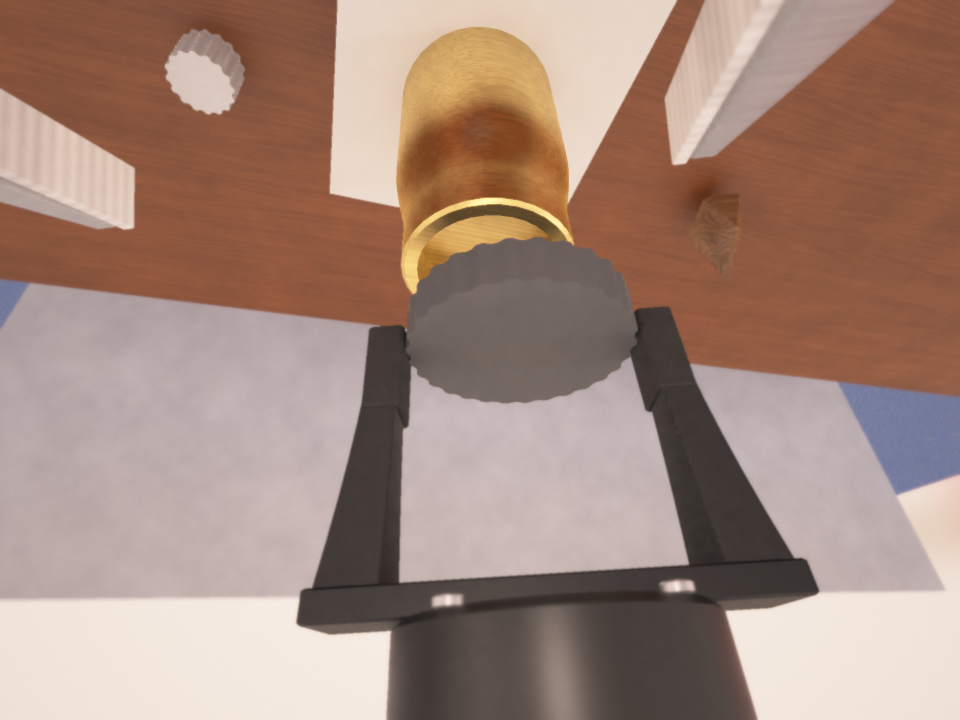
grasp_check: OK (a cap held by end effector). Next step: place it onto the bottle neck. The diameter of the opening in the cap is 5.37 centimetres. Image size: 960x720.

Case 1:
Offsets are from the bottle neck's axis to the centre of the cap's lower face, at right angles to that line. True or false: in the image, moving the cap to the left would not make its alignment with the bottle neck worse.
True
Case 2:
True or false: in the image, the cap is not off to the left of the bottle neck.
True
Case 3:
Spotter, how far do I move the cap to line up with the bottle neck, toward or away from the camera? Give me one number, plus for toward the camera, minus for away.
-3.6 mm
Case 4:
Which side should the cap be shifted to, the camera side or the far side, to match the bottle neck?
The far side, 3.6 mm.
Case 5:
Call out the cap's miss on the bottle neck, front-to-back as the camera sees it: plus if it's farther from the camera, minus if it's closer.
-3.6 mm
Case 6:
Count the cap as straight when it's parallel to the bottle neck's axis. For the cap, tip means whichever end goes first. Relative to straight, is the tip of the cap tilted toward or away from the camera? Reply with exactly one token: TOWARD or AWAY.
TOWARD
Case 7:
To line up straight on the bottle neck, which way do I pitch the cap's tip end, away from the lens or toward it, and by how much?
Away from the lens, 2°
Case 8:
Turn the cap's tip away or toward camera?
away
